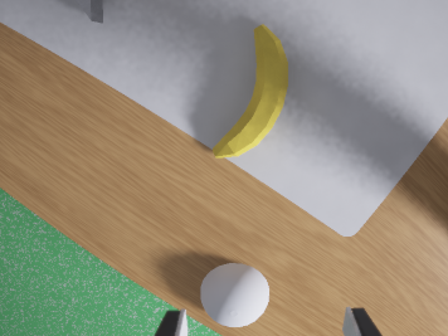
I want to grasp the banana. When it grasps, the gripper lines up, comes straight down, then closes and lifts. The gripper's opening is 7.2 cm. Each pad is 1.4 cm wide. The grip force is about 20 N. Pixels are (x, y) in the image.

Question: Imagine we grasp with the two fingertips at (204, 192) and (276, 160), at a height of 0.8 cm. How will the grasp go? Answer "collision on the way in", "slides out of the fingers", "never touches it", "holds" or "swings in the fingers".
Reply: never touches it
